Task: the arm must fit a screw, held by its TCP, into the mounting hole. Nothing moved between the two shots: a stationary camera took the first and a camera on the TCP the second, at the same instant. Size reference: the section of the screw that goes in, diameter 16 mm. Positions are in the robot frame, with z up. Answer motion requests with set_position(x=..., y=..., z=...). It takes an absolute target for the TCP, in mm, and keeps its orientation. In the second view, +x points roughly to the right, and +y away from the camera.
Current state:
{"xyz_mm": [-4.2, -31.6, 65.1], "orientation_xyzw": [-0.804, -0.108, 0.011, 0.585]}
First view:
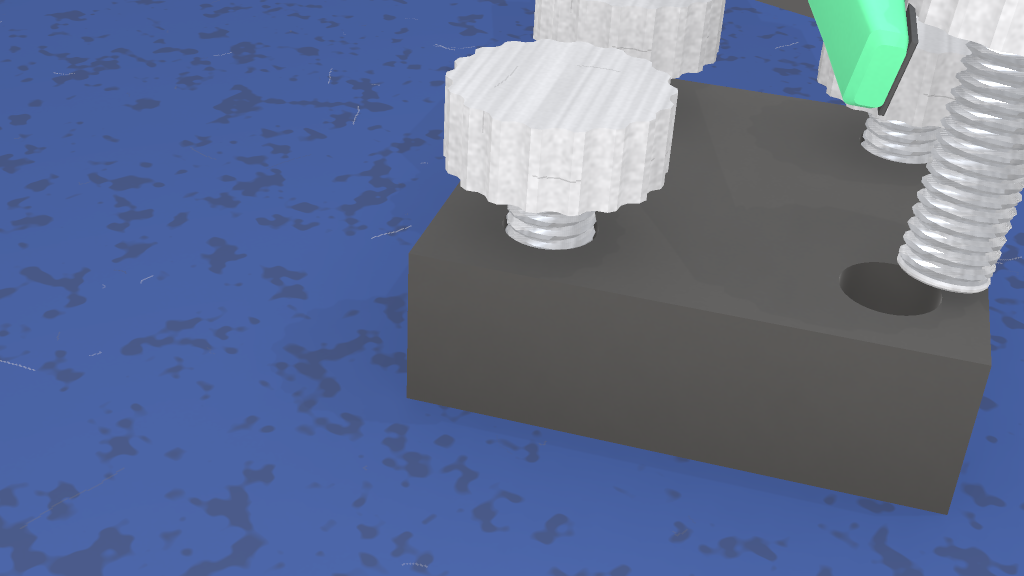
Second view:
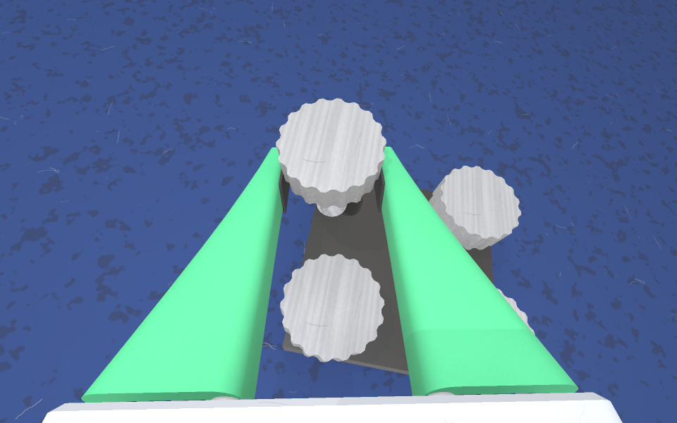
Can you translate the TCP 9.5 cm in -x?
set_position(x=-99.2, y=-31.6, z=65.1)
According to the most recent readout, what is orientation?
[-0.804, -0.108, 0.011, 0.585]
